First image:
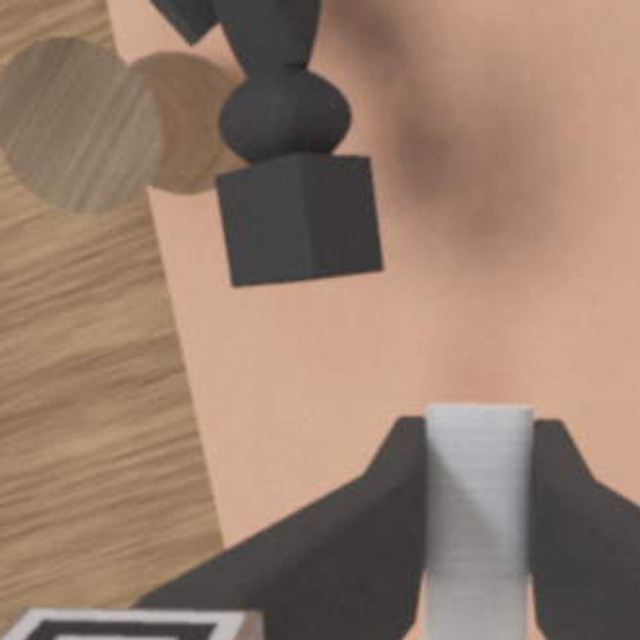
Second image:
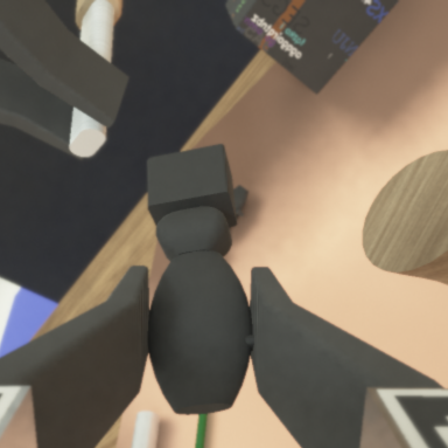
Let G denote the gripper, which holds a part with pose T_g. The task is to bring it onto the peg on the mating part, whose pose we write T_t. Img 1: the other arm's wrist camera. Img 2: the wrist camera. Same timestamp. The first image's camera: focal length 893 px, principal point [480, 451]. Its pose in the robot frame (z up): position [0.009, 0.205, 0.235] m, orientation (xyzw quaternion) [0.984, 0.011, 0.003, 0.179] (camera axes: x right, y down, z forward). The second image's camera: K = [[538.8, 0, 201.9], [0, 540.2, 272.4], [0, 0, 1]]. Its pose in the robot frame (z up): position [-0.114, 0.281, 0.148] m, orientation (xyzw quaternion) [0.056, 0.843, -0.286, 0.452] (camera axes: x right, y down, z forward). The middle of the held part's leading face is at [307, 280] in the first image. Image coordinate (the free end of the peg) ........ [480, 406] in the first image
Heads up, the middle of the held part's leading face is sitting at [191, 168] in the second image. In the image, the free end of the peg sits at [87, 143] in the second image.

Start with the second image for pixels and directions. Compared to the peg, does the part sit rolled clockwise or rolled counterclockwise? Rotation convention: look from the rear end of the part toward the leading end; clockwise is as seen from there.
Clockwise

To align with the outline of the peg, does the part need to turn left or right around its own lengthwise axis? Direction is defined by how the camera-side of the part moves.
Left

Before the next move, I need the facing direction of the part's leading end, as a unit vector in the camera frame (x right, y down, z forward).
[-0.05, -0.84, 0.54]

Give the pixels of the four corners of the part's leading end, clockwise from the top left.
[146, 157], [223, 142], [232, 178], [161, 191]

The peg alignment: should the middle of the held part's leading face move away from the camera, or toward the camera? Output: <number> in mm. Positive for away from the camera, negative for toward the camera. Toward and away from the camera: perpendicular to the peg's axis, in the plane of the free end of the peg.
14.0

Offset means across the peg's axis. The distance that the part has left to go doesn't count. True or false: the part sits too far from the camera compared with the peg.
False

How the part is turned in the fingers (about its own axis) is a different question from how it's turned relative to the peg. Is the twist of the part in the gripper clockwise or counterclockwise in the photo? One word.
counterclockwise

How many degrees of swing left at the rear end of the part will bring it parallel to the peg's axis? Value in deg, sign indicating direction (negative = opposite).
0.6

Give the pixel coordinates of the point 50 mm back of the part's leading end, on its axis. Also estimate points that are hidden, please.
[199, 336]

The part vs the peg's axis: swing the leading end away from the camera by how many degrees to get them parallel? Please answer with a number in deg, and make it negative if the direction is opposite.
-7.9

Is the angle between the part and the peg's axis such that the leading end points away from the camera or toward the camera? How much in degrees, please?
Away, 7.9°

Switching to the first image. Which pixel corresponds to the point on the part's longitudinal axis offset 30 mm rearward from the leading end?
[277, 69]

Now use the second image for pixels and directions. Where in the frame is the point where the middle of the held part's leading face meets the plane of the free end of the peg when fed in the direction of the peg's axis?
[190, 119]

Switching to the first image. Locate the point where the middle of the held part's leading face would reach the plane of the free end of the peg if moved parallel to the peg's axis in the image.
[307, 392]

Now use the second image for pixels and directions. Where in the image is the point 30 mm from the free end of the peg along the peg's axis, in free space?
[79, 231]

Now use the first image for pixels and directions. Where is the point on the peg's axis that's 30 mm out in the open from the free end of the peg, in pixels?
[485, 170]

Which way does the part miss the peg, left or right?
left

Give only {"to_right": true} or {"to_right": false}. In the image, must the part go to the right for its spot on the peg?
{"to_right": true}
